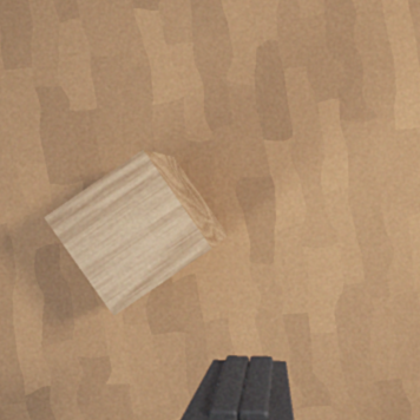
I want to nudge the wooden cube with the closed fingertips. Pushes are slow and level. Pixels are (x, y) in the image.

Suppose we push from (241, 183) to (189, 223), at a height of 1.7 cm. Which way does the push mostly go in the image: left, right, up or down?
left

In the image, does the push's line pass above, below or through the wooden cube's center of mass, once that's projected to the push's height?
Below it

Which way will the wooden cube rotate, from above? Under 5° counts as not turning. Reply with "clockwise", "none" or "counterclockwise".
clockwise
